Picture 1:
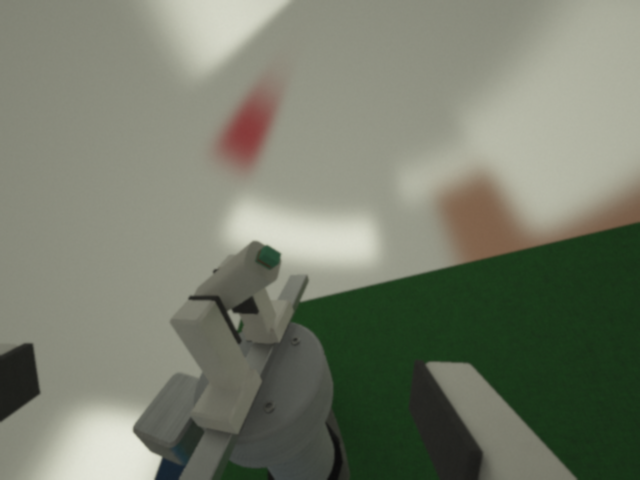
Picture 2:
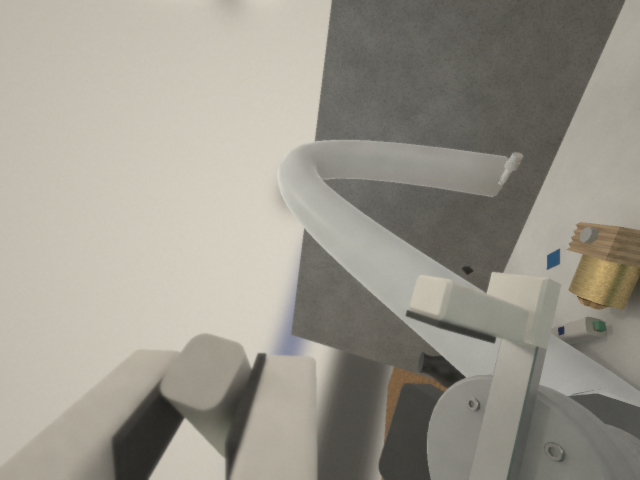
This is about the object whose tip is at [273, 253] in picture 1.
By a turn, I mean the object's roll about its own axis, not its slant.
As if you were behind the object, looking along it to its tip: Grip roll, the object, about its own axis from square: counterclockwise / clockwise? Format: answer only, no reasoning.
clockwise

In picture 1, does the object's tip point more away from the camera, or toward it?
toward
